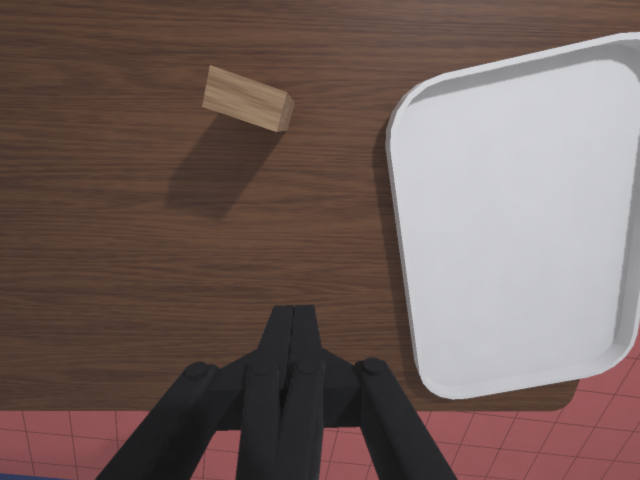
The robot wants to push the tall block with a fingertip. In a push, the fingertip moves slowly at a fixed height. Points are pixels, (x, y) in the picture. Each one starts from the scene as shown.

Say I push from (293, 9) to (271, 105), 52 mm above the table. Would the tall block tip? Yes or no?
Yes

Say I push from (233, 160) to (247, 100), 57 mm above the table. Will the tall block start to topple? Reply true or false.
true
